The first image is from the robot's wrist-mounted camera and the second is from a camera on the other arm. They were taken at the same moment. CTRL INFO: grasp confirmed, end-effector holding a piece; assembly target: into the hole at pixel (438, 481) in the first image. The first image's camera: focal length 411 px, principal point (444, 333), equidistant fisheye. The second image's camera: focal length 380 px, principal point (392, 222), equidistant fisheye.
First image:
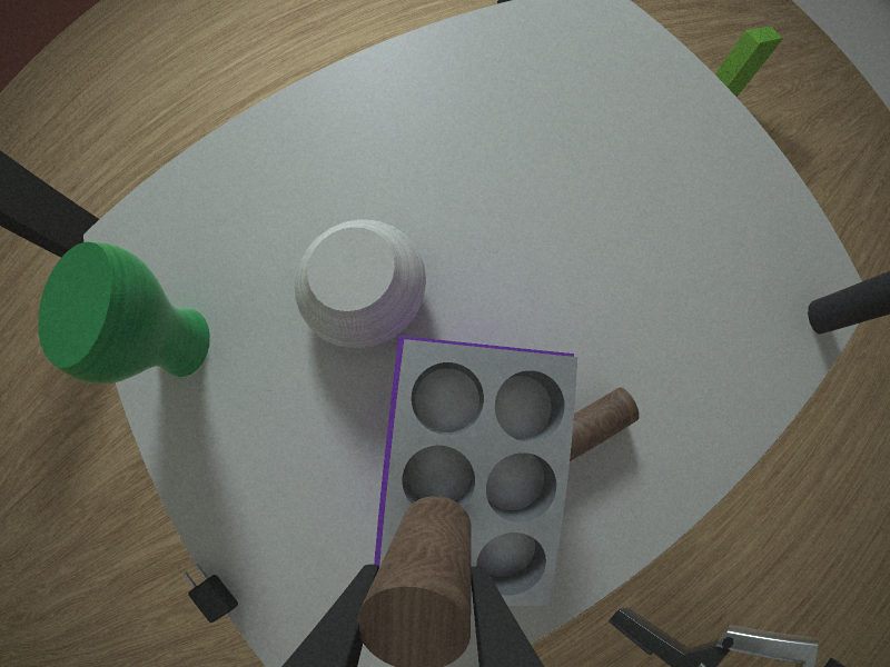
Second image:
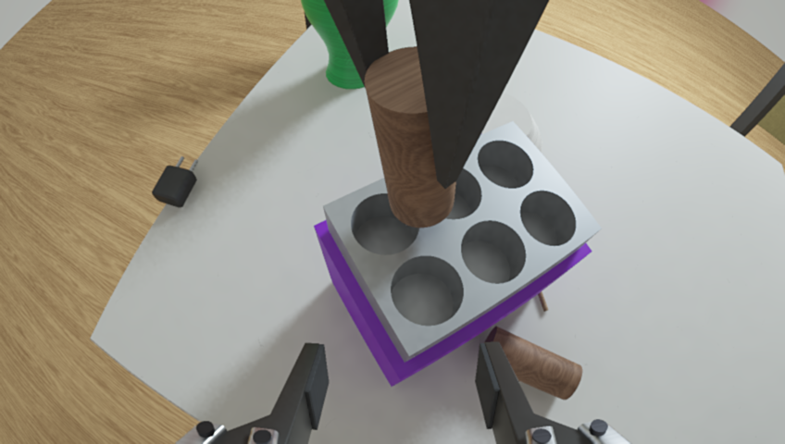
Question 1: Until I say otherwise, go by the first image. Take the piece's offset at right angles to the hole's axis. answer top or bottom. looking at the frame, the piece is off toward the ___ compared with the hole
bottom

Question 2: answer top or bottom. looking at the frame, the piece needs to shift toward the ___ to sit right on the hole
top

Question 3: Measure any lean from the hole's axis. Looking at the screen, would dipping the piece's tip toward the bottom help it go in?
Yes

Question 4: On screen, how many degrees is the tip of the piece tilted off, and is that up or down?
7°, up

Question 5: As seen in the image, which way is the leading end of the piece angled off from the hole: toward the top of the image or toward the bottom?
top

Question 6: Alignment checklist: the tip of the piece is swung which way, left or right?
right

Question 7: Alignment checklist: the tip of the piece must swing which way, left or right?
left

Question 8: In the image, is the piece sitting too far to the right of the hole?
No

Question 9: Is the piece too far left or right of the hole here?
left

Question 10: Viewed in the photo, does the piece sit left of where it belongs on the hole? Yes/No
Yes
